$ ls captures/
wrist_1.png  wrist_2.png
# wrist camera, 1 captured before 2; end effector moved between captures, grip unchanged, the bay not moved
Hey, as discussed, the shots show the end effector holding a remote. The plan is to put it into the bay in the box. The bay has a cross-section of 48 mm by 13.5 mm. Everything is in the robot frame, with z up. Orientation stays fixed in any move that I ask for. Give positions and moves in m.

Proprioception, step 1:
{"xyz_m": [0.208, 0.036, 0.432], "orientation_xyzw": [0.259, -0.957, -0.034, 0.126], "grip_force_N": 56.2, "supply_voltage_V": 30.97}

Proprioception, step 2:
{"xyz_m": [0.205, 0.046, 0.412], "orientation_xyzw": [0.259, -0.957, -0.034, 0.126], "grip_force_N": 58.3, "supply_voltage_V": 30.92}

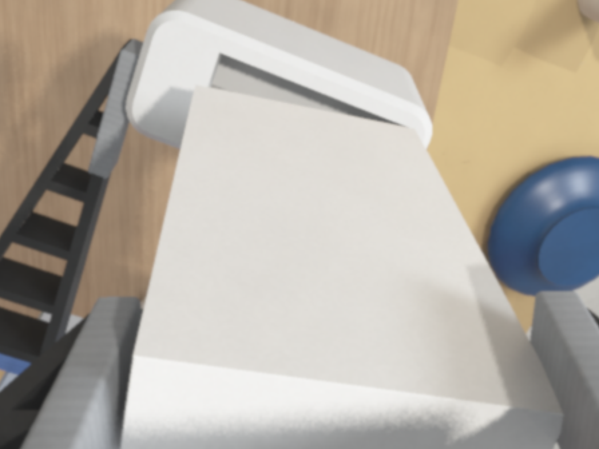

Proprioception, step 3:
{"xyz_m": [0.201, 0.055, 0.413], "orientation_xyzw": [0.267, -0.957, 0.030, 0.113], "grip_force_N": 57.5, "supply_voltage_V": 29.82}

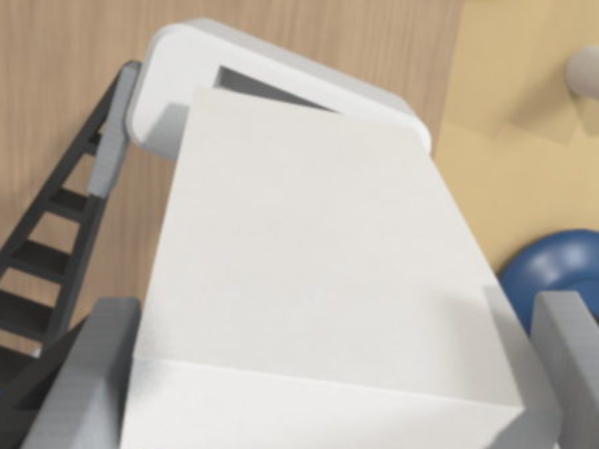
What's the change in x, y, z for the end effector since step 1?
[-0.007, 0.019, -0.019]

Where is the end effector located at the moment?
[0.201, 0.055, 0.413]
